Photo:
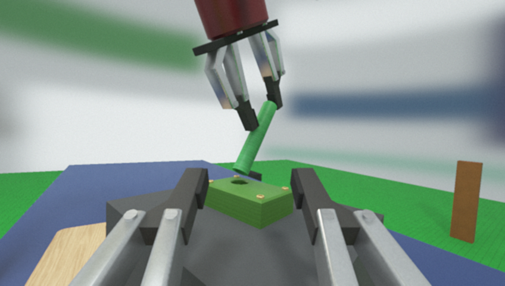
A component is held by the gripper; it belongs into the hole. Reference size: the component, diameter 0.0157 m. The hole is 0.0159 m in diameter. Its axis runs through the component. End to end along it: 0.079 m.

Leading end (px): (240, 172)
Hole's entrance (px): (239, 182)
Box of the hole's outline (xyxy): [231, 180, 248, 184]
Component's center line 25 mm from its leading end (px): (250, 148)
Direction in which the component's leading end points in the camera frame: [-0.39, 0.84, -0.38]
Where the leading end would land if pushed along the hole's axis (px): (239, 182)
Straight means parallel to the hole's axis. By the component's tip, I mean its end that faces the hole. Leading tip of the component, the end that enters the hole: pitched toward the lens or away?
Toward the lens
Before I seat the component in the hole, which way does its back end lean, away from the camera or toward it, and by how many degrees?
Away from the camera, by 26 degrees.
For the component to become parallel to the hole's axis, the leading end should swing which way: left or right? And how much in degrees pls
21 degrees right
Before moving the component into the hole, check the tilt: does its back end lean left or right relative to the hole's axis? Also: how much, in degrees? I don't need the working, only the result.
21 degrees right
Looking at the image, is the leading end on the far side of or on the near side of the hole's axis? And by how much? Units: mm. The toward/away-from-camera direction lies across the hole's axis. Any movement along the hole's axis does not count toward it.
Unclear from this view: probably between 11 mm to the near side and 5 mm to the far side. I'd look again from closer, or from another side.
